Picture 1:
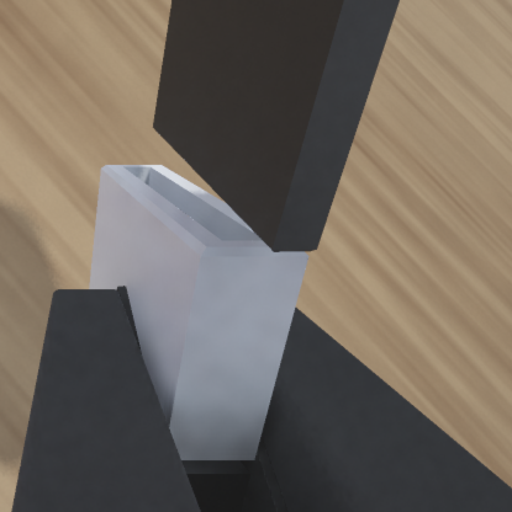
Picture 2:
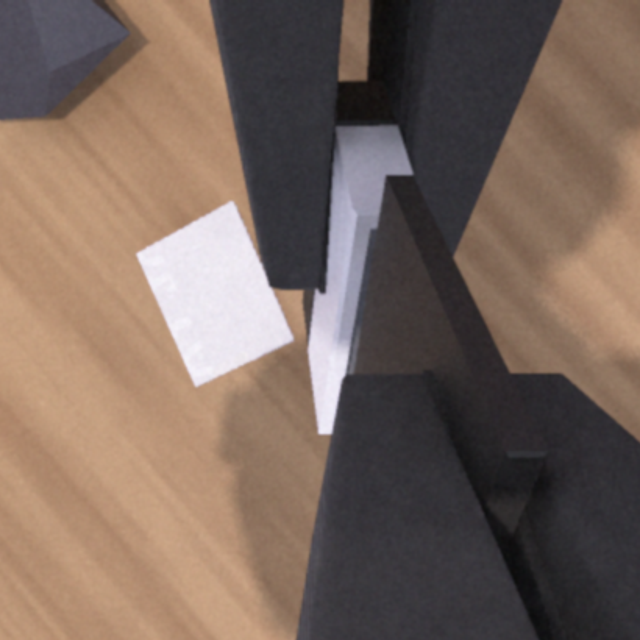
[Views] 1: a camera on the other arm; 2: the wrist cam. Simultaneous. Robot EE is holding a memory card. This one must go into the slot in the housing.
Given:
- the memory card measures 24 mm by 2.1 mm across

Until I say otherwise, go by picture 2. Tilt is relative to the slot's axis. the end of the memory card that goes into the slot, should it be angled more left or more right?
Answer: right

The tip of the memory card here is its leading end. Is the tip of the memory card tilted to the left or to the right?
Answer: The tip is tilted to the left.

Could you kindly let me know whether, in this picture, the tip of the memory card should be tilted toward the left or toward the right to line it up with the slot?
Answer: The tip should be tilted toward the right.

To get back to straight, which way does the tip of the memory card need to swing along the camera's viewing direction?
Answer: Toward the camera

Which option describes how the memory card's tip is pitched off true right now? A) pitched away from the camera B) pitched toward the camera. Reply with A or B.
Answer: A

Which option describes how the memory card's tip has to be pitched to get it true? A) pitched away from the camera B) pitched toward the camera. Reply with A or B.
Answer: B

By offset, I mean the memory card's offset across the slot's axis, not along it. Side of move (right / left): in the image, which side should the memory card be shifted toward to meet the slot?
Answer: Left

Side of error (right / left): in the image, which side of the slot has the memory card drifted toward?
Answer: Right

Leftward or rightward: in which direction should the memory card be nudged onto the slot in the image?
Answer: Leftward

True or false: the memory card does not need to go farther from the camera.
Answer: False

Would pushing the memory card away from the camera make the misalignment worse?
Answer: No
